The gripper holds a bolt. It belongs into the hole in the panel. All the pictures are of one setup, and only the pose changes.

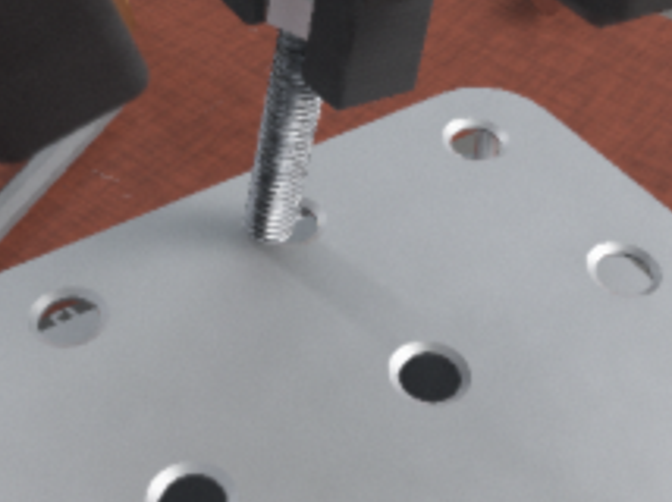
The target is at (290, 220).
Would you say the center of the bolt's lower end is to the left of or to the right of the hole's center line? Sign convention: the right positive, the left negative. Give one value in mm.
-4.1
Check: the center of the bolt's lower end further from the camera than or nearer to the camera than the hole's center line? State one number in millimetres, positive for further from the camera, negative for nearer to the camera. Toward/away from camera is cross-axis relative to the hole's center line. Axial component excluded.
-2.6
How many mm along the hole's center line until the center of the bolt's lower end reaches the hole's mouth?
0.9 mm

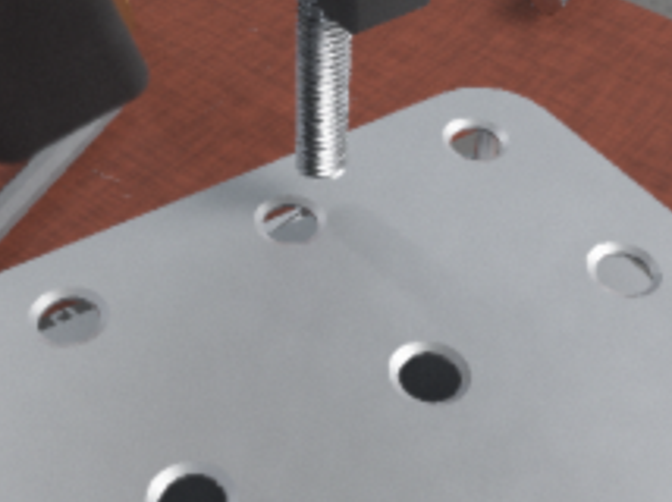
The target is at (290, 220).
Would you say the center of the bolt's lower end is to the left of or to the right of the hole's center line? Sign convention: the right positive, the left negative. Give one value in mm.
5.3
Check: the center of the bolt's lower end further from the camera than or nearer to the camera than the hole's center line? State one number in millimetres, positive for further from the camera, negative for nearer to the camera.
7.0
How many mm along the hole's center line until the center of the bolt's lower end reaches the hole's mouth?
8.1 mm

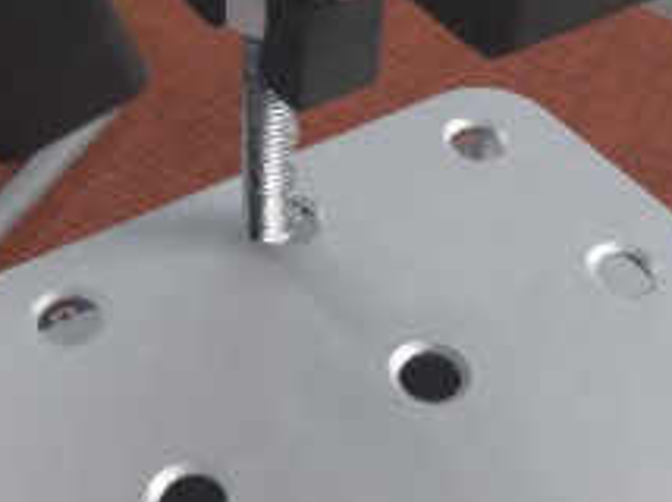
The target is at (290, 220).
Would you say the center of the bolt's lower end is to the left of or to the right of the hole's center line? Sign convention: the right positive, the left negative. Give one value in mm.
-4.5
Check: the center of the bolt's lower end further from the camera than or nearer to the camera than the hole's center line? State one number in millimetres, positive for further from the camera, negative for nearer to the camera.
-2.5
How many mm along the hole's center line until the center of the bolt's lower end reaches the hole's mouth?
0.2 mm

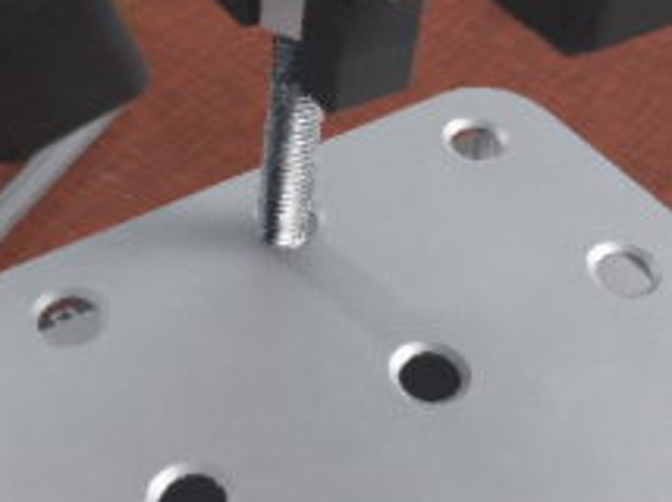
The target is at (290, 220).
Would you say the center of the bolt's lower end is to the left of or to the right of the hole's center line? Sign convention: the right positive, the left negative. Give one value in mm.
-1.7
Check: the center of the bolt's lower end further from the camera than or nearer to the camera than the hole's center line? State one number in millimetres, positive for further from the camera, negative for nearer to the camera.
-3.6
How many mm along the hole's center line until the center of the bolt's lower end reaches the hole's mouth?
0.4 mm

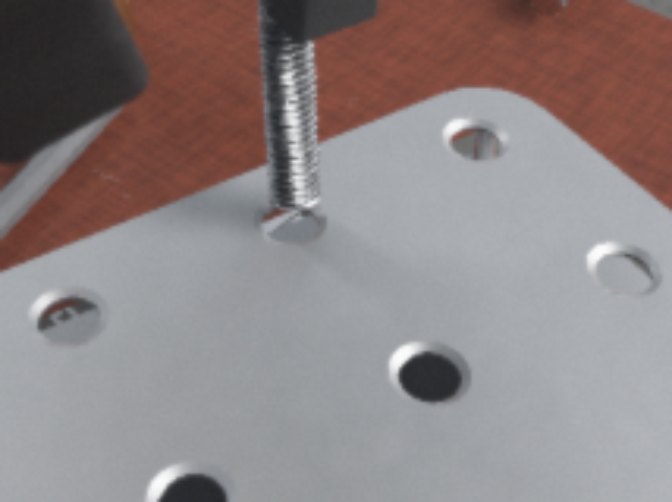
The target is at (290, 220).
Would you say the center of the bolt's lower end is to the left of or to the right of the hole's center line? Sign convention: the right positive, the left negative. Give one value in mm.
0.6
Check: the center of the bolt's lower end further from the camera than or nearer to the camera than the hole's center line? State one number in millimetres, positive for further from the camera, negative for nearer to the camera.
1.5
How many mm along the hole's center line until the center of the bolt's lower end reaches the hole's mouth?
4.4 mm

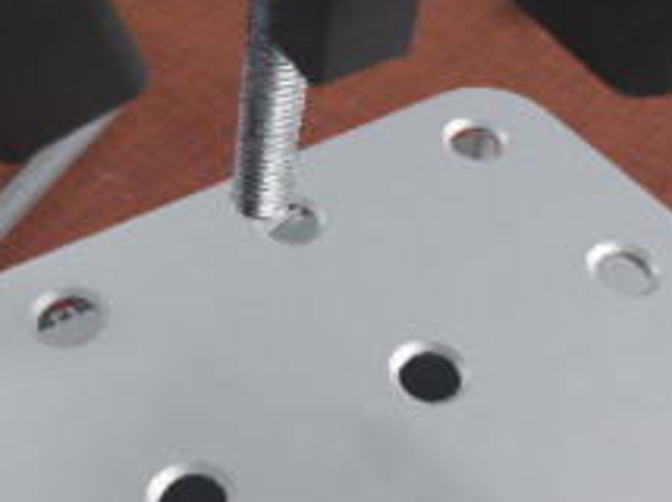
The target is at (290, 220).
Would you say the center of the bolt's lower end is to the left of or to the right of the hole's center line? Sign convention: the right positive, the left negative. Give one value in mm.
-5.3
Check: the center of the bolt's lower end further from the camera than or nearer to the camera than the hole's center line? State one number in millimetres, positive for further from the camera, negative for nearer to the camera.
-24.5
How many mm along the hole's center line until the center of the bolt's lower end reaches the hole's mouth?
27.7 mm

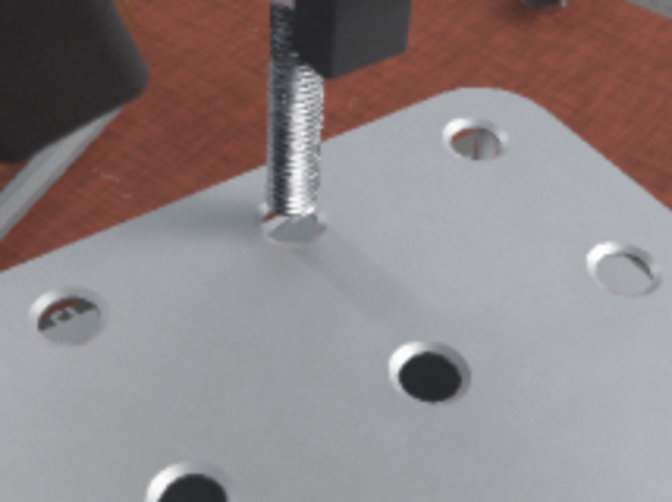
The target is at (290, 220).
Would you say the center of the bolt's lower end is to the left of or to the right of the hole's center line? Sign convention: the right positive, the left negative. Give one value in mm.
0.0
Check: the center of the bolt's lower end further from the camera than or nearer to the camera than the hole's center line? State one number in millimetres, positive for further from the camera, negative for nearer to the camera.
0.0
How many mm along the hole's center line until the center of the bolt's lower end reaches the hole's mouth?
4.9 mm

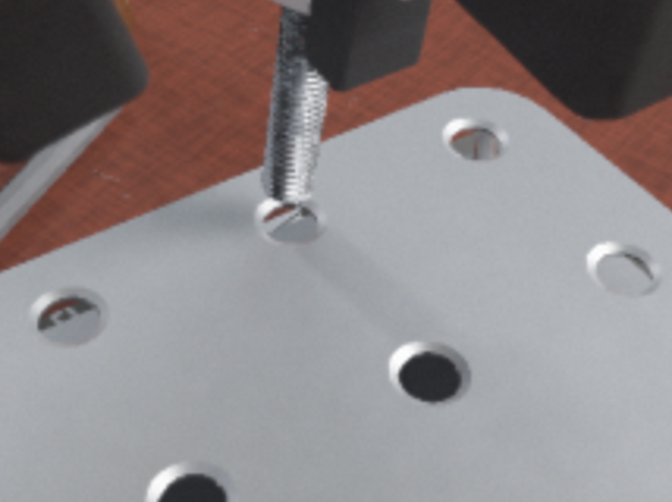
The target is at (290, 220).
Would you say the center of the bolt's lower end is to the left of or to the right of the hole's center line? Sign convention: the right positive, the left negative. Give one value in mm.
-0.9
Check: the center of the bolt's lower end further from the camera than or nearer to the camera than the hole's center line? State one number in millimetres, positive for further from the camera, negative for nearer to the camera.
1.3
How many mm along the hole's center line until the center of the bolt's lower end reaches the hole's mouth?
7.7 mm
